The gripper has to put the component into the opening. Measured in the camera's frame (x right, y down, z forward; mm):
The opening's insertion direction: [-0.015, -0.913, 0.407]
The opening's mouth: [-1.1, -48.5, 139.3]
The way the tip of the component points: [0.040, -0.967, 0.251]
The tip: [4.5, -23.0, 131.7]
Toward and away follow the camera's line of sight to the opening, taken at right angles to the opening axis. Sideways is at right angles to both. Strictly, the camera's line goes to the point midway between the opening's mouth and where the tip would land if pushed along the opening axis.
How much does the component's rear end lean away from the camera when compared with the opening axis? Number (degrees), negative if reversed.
9
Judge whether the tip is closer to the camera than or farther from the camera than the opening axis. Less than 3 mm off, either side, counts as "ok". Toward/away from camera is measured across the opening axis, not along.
farther
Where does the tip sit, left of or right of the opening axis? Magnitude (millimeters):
right, 5 mm
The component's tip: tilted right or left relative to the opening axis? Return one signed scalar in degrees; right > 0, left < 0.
3
